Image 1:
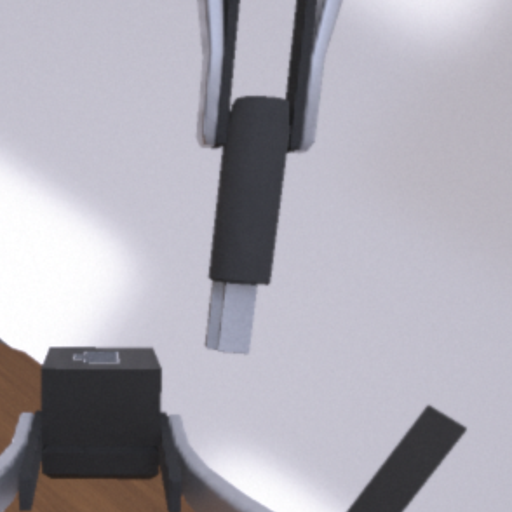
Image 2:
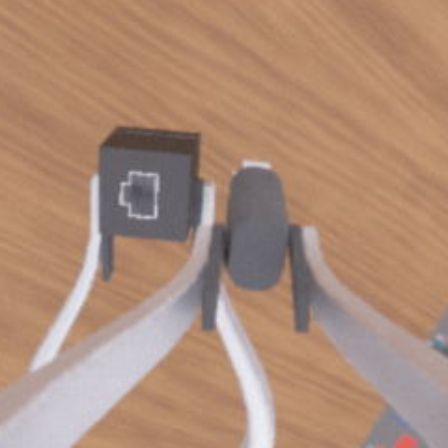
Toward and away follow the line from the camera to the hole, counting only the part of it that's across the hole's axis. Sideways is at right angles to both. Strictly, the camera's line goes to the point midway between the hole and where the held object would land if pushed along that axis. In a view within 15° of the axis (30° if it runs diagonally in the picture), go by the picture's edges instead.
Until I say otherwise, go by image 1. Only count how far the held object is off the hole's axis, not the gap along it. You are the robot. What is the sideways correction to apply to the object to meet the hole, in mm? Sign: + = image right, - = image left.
-28 mm

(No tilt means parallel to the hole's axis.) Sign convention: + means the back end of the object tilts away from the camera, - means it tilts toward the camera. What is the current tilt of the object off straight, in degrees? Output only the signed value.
+3

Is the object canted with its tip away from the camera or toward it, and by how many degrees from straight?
Tip toward the camera, 3°

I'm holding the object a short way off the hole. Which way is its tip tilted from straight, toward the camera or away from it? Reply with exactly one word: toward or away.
toward

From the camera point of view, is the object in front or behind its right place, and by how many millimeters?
Behind, 9 mm

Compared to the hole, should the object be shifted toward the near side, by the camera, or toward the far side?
Toward the near side, 9 mm.

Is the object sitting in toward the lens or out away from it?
out

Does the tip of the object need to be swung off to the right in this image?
Yes.

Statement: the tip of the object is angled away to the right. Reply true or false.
false
